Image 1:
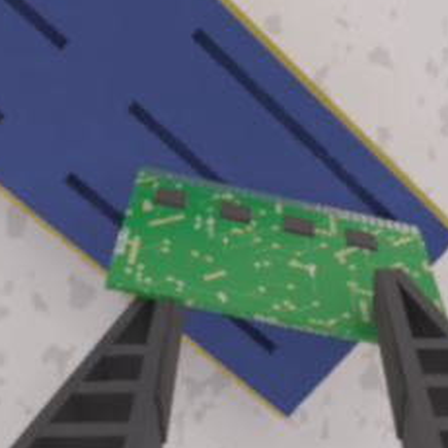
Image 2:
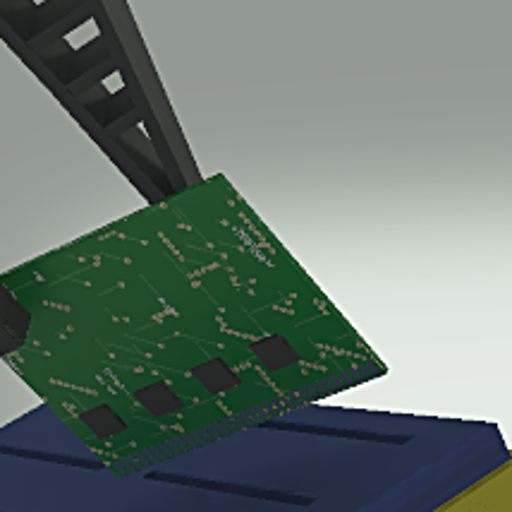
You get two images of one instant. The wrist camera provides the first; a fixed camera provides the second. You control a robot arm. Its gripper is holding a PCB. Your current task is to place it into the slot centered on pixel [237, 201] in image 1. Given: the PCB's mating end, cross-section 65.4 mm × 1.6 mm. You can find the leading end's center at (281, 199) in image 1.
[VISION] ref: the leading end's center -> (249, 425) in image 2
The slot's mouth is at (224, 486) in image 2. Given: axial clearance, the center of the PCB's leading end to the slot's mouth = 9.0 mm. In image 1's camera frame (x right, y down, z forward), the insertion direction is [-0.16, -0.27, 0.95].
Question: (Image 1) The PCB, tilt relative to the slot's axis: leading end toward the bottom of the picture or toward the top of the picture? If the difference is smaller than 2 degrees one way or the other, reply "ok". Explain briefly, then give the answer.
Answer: Leading end at (281, 199)
30 mm back along its center line: (283, 269)
If it were straight, that would be at (312, 229)
The difference has a component of 41.2 px toward the bottom of the picture
At about 4.95 px/mm, that's 41.2 / 4.95 = 8.3 mm
Its rear end leans asin(8.3 / 30) = 16° that way, so its leading end points toward the top of the picture
Final answer: Up
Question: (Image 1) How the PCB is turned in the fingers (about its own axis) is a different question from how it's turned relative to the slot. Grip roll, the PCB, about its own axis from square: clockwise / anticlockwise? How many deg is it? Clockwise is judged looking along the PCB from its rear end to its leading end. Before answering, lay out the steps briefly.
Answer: Across its leading end, its midline runs from (145, 169) to (412, 228)
Square in the fingers, that would run from (144, 203) to (419, 195)
So it's rolled about 16° clockwise
Final answer: 16 degrees clockwise
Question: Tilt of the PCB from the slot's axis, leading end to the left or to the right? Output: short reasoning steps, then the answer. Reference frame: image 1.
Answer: Leading end at (281, 199)
30 mm back along its center line: (283, 269)
If it were straight, that would be at (312, 229)
The difference has a component of 26.2 px to the left
At about 5.0 px/mm, that's 26.2 / 5.0 = 5.2 mm
Its rear end leans asin(5.2 / 30) = 10° that way, so its leading end points to the right
Final answer: Right
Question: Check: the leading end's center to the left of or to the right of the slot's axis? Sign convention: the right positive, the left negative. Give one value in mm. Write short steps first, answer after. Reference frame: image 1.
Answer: Leading end at (281, 199), slot at (237, 201)
Gap along the axis ≈ 9.0 mm
Pushed straight in, it lands at (273, 192)
Its miss has a component of 36.4 px to the right
Scale that way ≈ 4.12 px/mm
Offset = 36.4 / 4.12 = 8.8 mm
Final answer: 8.8
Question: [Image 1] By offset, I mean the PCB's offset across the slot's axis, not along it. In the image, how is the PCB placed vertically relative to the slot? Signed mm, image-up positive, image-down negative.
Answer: +1.8 mm
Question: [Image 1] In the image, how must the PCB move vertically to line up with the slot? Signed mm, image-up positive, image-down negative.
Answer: -1.8 mm
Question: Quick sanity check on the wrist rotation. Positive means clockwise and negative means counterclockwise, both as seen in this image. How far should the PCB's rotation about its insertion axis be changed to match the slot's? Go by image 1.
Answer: 31°
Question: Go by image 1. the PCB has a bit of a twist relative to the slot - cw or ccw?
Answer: ccw
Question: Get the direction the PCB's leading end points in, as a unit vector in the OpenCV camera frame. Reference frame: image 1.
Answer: [0.02, -0.53, 0.85]
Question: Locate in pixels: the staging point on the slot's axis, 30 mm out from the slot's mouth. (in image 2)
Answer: (155, 342)
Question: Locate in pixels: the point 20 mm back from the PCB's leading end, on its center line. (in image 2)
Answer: (180, 351)
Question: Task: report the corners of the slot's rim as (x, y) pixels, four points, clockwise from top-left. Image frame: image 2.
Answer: (140, 476), (152, 469), (319, 497), (306, 505)
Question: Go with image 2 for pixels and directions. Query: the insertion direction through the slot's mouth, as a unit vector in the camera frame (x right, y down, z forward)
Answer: [0.36, 0.87, 0.33]
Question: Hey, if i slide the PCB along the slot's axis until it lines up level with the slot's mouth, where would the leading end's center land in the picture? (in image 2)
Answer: (269, 468)
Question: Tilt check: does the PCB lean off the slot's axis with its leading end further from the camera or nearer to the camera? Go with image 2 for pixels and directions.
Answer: Further
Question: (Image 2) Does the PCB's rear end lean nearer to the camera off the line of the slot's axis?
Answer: Yes
